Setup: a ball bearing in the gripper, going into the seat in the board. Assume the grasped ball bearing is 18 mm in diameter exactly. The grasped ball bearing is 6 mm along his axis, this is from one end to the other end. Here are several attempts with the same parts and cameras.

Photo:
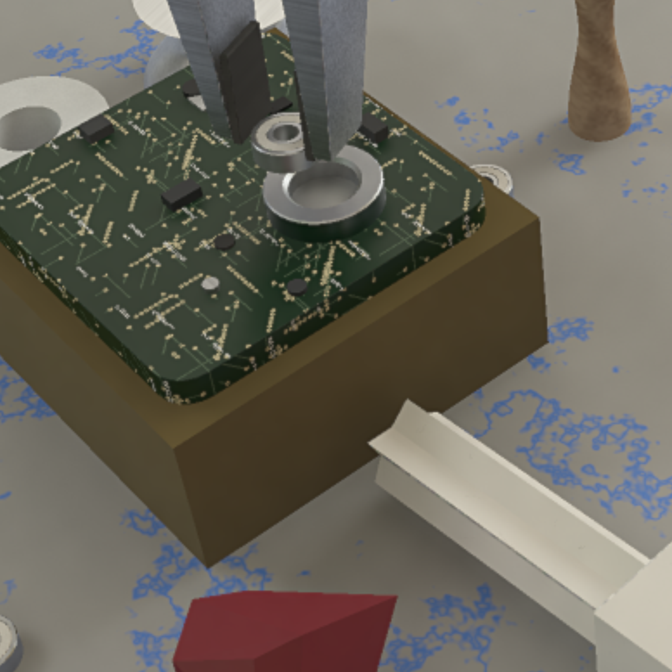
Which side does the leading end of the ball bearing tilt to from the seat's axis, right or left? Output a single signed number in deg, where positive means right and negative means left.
-2

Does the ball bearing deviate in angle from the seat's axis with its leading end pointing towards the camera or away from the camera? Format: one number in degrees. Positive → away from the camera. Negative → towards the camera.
-3

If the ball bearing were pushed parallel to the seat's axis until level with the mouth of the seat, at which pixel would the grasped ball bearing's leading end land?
(295, 185)

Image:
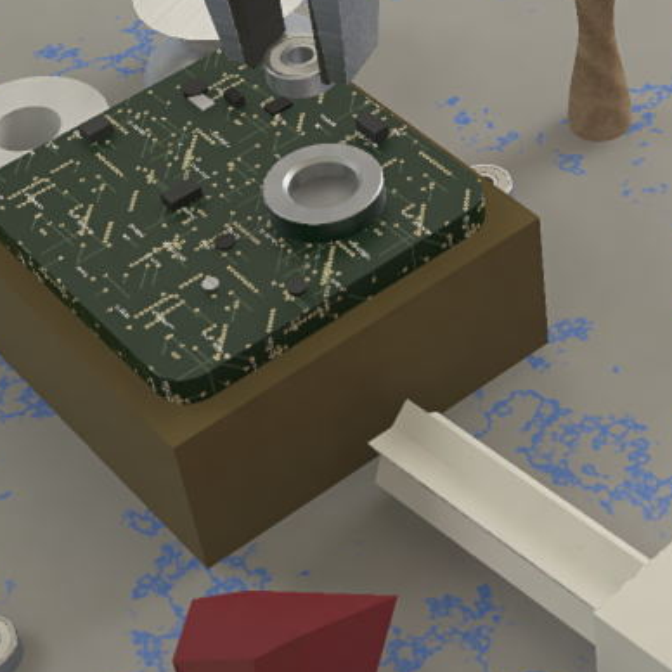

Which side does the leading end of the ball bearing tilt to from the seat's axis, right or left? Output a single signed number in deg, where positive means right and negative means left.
0

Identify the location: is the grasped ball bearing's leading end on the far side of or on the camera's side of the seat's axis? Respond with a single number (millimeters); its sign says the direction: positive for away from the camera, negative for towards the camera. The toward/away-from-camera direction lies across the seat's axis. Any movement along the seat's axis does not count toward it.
0.0

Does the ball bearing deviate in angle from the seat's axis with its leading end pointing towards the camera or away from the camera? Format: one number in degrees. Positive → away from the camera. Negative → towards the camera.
0

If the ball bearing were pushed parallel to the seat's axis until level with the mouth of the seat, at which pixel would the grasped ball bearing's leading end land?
(322, 181)

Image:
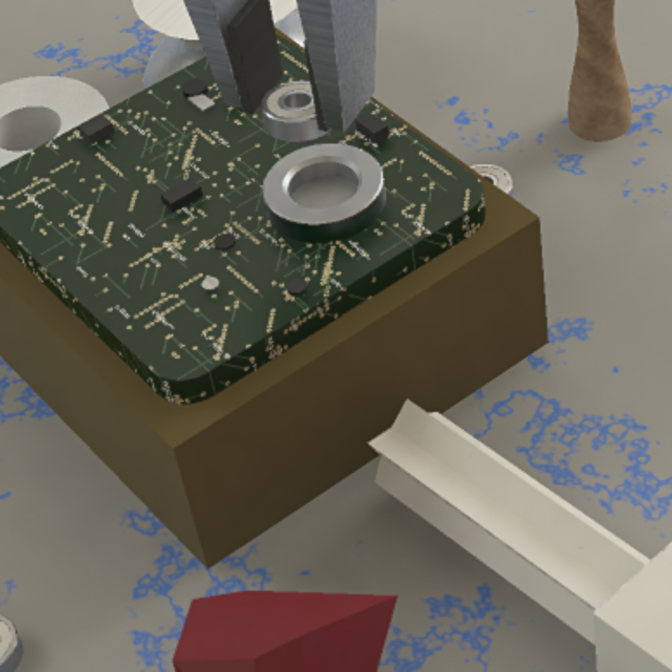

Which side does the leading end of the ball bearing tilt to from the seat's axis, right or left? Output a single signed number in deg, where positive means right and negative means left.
-3

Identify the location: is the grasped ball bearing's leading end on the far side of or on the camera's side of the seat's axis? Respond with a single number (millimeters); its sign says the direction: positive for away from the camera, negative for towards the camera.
-4.2

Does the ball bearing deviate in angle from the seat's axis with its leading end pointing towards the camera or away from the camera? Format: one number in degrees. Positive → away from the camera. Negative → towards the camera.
-5

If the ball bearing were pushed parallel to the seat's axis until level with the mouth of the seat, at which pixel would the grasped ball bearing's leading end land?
(313, 194)

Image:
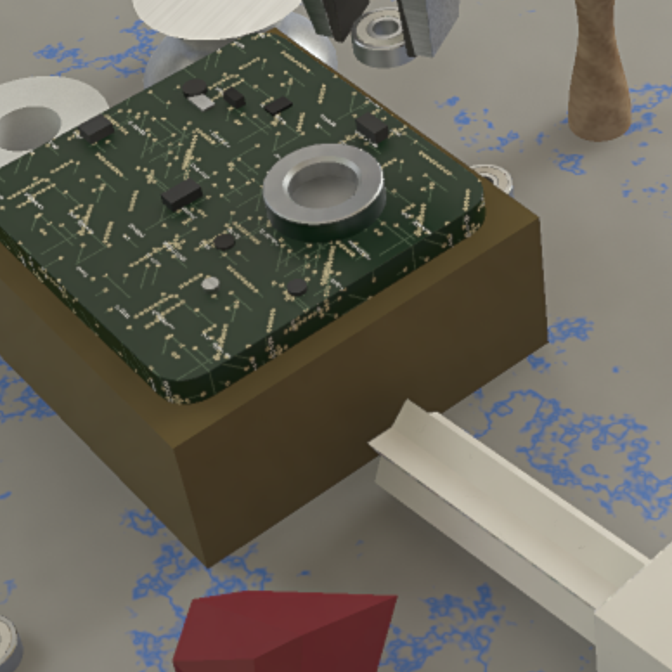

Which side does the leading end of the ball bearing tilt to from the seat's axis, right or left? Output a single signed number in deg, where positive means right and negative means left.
0

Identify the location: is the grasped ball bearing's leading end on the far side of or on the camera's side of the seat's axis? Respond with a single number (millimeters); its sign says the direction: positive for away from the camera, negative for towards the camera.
22.1

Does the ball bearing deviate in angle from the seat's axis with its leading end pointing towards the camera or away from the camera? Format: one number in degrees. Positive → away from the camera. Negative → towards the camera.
0

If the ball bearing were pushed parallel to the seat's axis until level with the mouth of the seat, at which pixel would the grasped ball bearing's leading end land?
(397, 115)

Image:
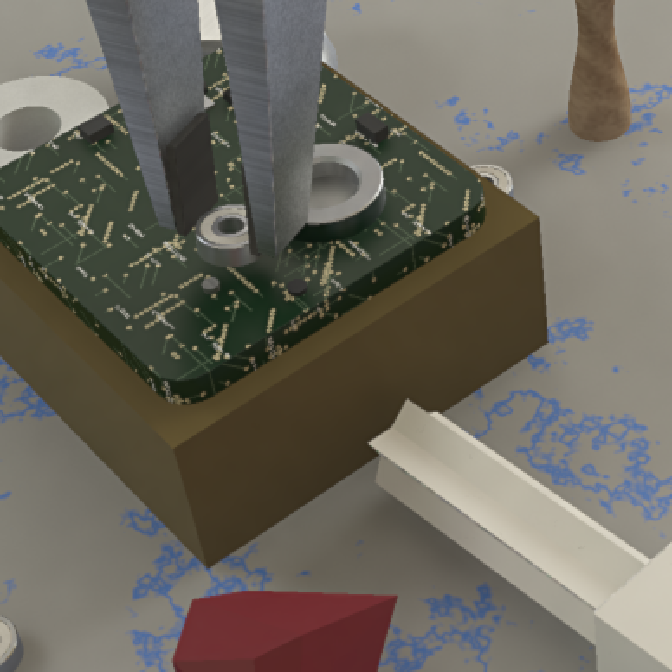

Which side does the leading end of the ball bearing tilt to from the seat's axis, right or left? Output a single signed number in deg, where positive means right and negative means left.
-5

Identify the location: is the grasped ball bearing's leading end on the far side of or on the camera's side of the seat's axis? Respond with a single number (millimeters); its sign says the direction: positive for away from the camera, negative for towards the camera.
-18.7

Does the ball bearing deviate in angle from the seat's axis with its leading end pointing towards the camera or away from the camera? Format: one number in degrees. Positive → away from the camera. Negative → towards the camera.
-5

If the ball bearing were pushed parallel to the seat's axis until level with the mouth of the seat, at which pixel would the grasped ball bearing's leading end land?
(234, 248)

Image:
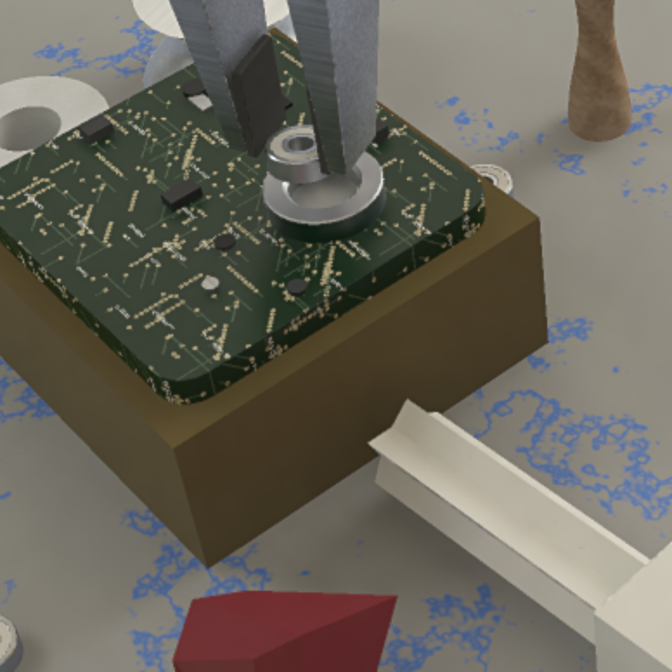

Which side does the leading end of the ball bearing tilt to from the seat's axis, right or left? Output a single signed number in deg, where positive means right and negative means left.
-4

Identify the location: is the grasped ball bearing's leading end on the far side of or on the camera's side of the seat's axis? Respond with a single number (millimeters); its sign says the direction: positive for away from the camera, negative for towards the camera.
-3.3

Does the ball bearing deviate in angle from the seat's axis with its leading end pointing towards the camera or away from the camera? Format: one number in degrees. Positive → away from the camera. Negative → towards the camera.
-7

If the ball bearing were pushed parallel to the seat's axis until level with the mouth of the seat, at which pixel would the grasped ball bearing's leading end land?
(308, 192)

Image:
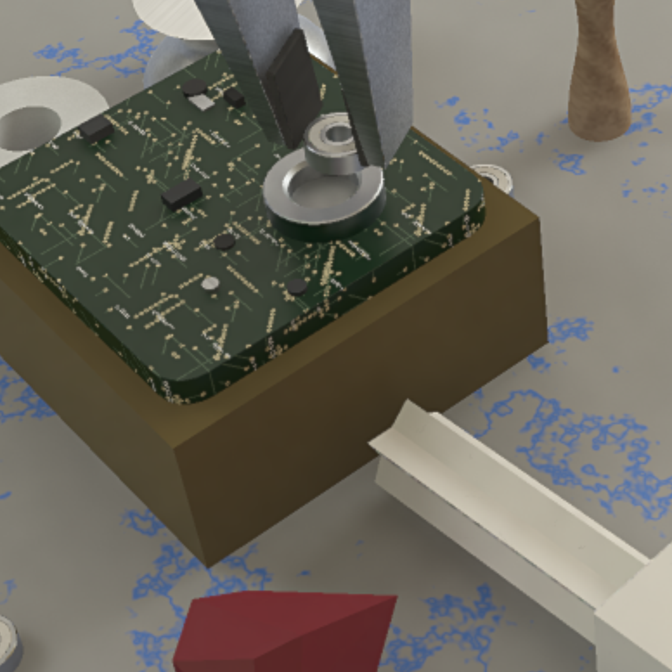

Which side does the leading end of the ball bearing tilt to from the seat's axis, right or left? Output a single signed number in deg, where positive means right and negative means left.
-3

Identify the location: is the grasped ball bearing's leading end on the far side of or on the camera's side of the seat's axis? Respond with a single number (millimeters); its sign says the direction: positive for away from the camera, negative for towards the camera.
-3.5

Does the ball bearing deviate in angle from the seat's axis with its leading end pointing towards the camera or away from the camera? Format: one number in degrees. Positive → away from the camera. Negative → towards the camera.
-1

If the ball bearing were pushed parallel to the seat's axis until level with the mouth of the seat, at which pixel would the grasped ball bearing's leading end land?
(346, 186)

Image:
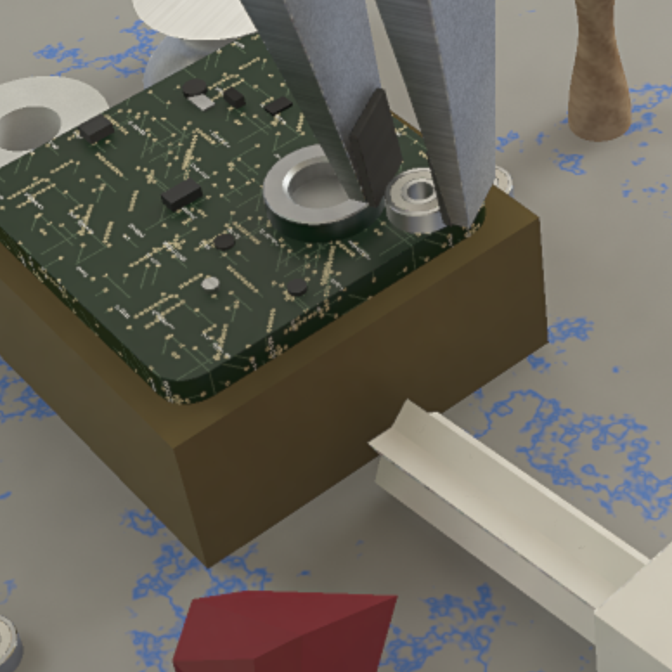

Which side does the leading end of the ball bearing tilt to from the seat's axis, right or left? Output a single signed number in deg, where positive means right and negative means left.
0

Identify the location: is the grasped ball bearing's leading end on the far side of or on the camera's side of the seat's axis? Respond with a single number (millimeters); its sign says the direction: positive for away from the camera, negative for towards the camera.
-17.5

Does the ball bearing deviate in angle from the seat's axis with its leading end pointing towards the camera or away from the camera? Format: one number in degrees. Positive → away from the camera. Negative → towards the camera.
0

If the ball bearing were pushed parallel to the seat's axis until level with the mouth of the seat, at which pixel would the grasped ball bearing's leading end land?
(423, 212)
